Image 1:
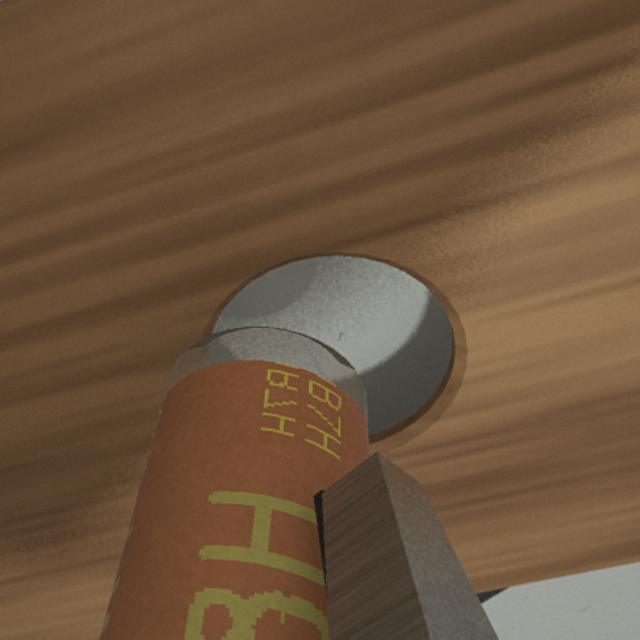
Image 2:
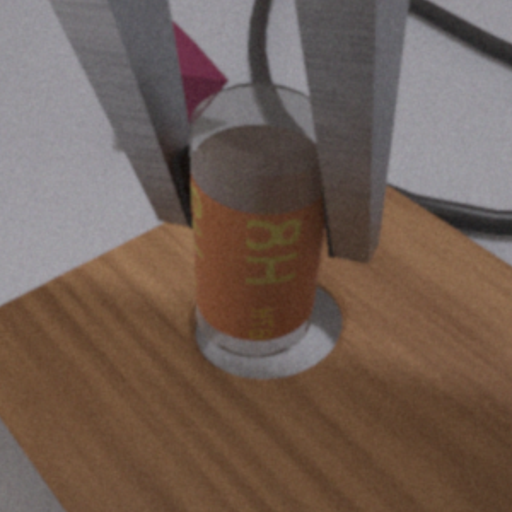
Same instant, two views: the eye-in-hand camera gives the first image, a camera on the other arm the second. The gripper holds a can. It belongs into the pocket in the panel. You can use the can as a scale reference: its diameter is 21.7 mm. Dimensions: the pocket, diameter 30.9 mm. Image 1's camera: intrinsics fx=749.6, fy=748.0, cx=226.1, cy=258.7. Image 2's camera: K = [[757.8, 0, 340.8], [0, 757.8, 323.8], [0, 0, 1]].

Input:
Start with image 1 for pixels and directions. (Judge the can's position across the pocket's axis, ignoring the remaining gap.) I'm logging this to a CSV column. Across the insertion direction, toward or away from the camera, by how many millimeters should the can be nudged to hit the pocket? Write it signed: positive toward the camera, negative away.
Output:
-5.4

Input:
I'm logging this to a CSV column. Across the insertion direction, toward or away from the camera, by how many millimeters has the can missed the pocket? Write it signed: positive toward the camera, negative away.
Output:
5.4

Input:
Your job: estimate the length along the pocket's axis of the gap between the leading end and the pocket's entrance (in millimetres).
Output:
9.3 mm

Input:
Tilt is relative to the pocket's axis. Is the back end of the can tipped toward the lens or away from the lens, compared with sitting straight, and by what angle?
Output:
Away from the lens, 6°

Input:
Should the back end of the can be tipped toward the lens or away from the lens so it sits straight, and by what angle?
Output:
Toward the lens, 6°

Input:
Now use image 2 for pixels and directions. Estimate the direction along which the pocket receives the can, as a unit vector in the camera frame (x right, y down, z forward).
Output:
[0.02, 0.68, 0.73]

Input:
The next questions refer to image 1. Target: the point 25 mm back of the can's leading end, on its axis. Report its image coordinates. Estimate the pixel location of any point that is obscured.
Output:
[242, 604]

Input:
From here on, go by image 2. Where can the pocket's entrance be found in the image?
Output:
[268, 317]

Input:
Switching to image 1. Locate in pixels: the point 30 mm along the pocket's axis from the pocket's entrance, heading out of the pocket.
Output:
[360, 579]

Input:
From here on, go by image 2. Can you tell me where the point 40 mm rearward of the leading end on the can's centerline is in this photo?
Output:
[263, 148]

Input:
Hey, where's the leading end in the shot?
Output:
[254, 318]

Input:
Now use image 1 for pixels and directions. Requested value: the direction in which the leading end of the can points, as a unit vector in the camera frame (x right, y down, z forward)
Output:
[0.13, -0.60, 0.79]

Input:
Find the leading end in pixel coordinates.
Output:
[267, 387]

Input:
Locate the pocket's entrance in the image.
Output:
[331, 367]

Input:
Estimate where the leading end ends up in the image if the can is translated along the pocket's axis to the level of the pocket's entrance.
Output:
[266, 336]

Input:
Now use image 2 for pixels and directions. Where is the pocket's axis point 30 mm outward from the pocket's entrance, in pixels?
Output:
[254, 202]

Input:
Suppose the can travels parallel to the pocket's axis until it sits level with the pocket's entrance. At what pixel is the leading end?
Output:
[259, 350]
